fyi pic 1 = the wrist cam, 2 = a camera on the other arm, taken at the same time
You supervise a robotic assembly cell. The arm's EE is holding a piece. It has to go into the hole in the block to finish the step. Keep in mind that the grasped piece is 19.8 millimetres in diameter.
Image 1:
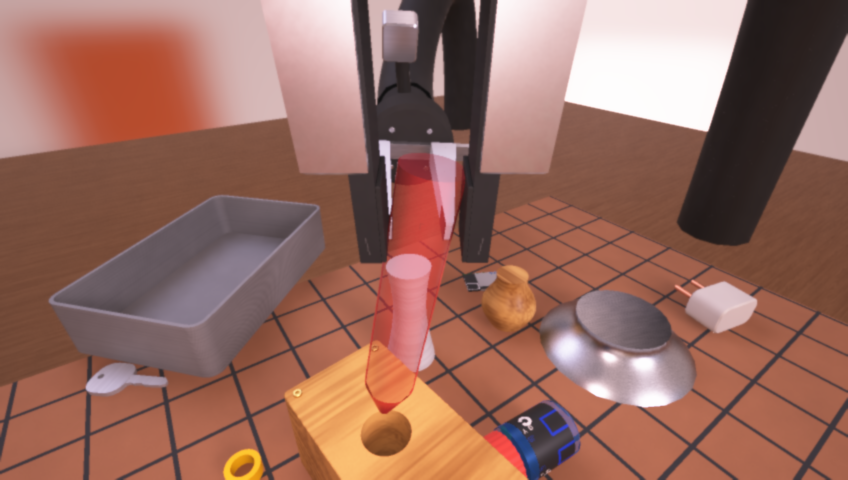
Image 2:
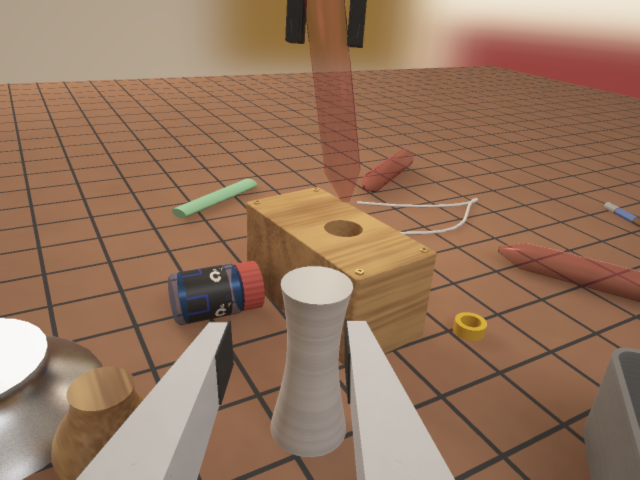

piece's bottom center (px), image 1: [384, 408]
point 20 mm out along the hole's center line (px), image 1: [384, 401]
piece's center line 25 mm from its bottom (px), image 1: [392, 368]
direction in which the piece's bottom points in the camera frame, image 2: [0.12, 0.91, 0.41]

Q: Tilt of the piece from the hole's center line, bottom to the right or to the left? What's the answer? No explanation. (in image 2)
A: right

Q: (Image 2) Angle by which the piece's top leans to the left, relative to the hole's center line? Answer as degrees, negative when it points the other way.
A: 10.2
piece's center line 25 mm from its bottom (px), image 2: [341, 157]
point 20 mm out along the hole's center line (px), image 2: [346, 195]
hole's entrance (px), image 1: [386, 431]
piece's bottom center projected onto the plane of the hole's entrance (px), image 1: [386, 433]
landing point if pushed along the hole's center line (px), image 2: [343, 227]

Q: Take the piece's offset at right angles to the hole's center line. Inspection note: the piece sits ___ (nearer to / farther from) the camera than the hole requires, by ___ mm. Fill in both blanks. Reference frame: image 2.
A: Farther from, 1 mm

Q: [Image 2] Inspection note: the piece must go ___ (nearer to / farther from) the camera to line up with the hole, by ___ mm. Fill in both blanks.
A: Nearer to, 1 mm
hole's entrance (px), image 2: [343, 228]

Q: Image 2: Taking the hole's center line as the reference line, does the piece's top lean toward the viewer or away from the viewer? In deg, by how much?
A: 1.9 deg away
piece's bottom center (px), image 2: [345, 201]
